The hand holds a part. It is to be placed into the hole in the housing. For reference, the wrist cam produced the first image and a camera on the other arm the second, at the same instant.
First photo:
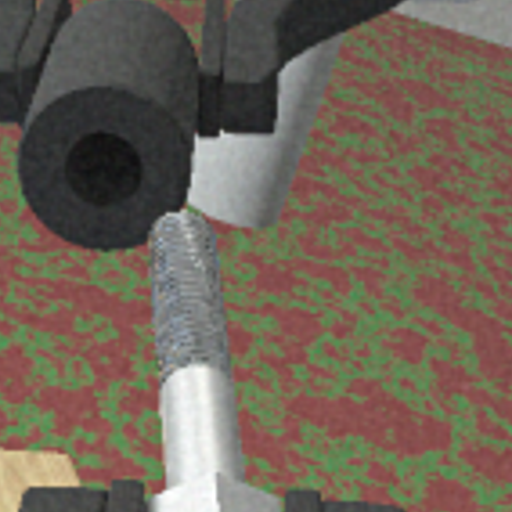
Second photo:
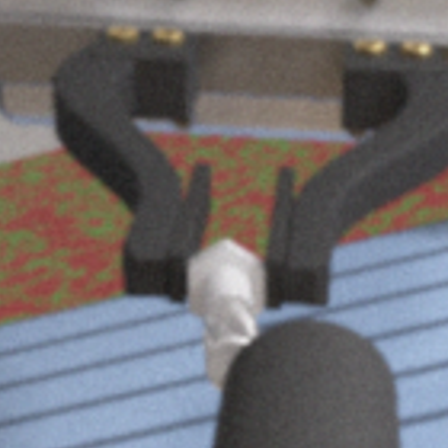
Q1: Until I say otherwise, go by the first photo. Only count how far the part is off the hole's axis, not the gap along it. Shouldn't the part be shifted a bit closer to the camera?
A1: Yes

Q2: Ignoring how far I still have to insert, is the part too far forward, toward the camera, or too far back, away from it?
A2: It's too far back.

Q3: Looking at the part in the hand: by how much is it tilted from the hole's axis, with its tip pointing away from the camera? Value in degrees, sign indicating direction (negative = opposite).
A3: -10

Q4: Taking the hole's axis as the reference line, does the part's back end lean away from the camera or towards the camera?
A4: Away

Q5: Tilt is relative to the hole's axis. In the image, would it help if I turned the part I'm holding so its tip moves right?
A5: Yes

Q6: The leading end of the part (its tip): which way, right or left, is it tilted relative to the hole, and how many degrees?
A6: Left, 7°
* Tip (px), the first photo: [181, 239]
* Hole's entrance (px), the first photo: [103, 170]
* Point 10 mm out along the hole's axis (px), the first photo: [94, 214]
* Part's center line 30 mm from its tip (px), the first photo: [205, 479]
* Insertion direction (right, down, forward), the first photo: [0.03, -0.61, 0.79]
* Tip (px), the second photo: [234, 367]
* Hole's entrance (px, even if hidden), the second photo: [309, 398]
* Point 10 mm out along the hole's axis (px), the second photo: [312, 350]
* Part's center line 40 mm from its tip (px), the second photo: [224, 281]
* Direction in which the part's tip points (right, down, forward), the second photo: [0.07, 0.40, -0.91]
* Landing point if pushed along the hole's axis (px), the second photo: [226, 413]
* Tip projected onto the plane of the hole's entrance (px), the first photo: [185, 196]

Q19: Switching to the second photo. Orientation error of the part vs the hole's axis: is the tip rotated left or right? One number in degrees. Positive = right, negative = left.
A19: 5
